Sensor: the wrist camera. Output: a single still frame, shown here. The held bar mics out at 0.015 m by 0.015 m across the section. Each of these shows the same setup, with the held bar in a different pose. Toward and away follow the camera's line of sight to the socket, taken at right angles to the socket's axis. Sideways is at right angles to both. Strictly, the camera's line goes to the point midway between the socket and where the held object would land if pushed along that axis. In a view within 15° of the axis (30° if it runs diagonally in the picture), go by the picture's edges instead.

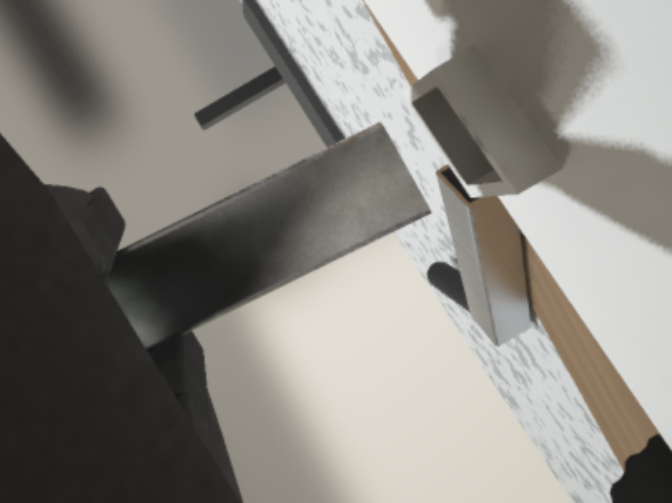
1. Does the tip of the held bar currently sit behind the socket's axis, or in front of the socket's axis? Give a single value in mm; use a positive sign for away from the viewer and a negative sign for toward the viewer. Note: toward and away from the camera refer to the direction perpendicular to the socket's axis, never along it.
3.4
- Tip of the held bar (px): (395, 168)
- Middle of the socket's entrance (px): (452, 138)
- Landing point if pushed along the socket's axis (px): (445, 139)

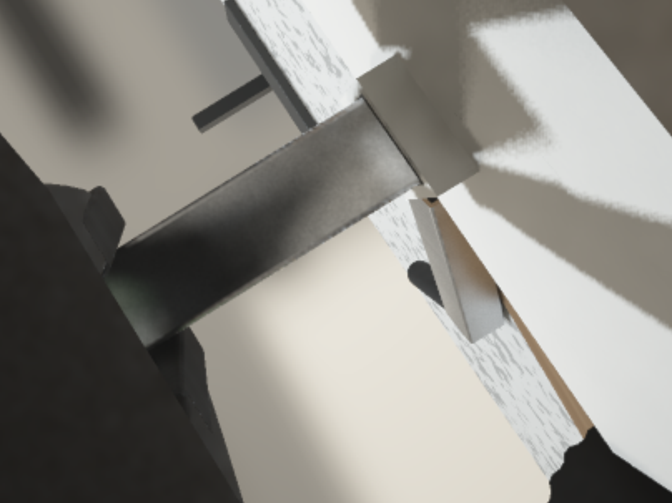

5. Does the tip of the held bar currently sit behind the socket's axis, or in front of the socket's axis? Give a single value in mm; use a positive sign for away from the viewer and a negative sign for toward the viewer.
0.0

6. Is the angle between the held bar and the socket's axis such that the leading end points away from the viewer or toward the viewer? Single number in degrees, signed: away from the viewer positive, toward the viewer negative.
0
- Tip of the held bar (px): (381, 144)
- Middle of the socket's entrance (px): (382, 143)
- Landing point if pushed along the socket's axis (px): (383, 143)

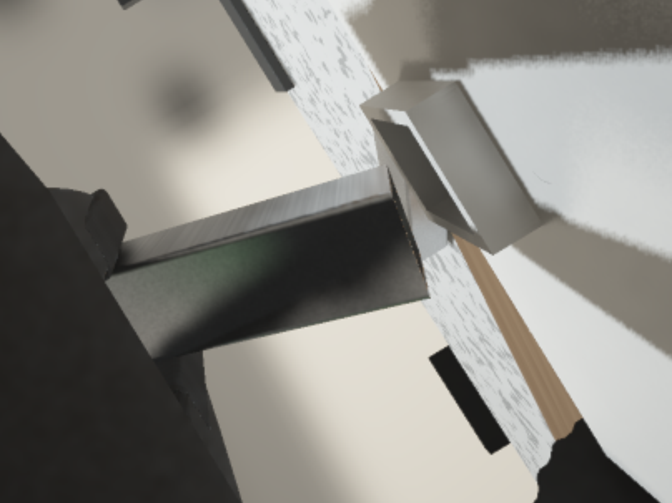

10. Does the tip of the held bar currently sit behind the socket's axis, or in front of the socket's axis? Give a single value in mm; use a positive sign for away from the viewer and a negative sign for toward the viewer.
5.0

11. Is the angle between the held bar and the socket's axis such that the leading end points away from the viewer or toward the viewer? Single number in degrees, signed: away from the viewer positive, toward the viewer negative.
-13
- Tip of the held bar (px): (407, 226)
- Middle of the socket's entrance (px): (418, 171)
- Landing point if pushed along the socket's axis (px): (435, 209)

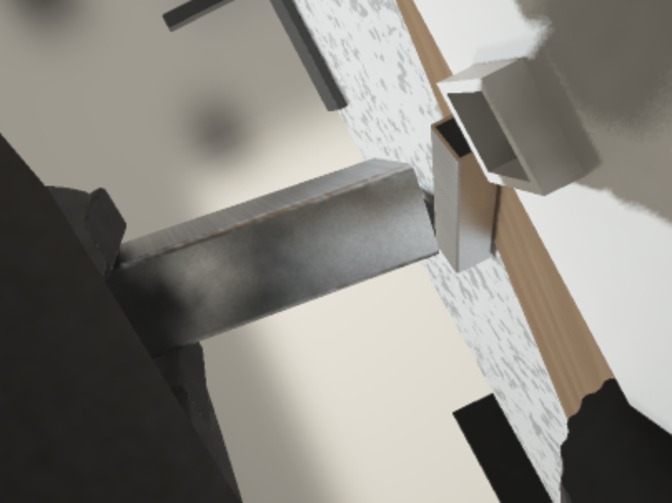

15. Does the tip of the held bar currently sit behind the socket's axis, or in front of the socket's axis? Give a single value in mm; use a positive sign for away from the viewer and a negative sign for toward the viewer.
1.7

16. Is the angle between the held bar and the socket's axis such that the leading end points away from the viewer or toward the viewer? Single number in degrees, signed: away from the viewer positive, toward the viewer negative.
12
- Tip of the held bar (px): (404, 203)
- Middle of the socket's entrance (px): (485, 134)
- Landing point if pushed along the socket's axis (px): (496, 157)

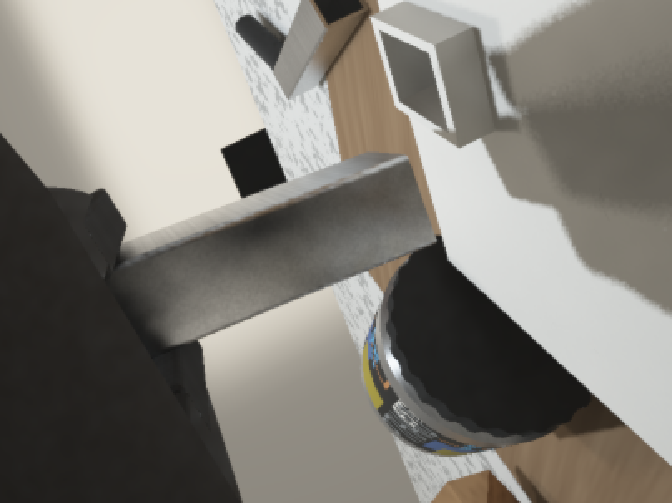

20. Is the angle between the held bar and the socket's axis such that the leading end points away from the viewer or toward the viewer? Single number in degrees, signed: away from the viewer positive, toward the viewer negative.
6
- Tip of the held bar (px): (399, 194)
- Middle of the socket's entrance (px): (412, 79)
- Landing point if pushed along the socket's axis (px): (459, 164)

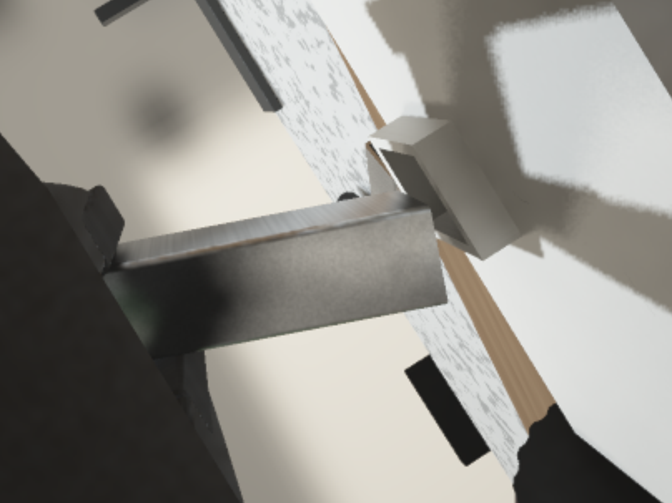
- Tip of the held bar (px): (420, 243)
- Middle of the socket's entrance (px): (420, 193)
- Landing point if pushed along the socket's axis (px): (445, 227)

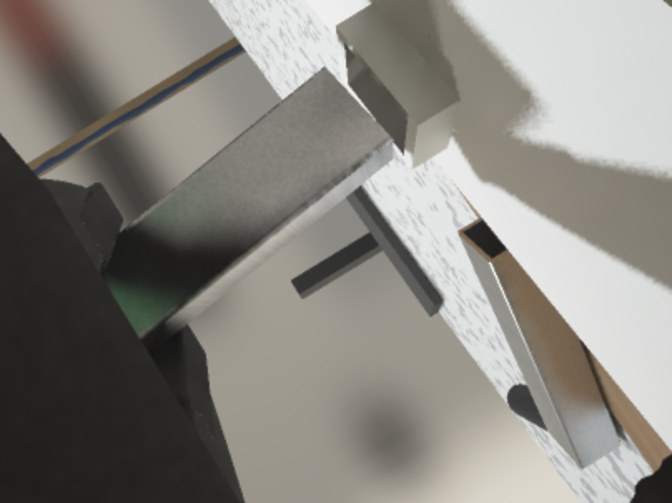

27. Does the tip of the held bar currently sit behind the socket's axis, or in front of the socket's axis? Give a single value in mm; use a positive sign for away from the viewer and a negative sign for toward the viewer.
-2.5

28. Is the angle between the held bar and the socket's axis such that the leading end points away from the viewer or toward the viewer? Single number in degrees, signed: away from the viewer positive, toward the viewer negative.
-4
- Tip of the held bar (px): (359, 114)
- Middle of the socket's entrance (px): (374, 100)
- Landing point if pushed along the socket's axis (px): (380, 101)

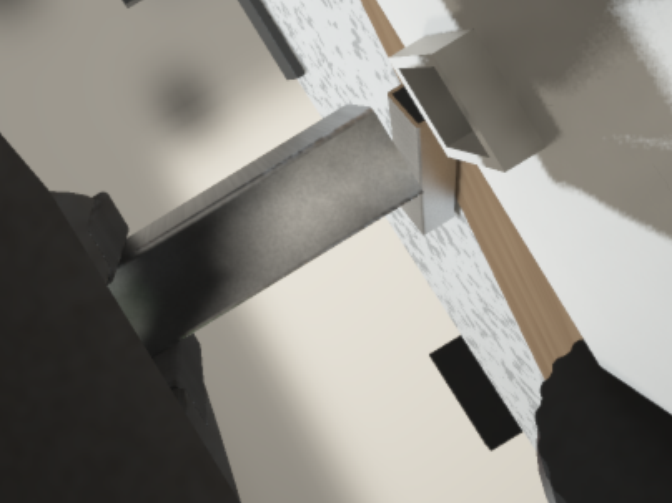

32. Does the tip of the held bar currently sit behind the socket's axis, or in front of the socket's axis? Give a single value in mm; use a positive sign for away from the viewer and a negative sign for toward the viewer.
0.0

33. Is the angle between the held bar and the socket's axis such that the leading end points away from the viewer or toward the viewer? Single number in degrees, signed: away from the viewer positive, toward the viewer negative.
0
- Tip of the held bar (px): (382, 145)
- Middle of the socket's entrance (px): (440, 110)
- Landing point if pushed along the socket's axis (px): (440, 110)
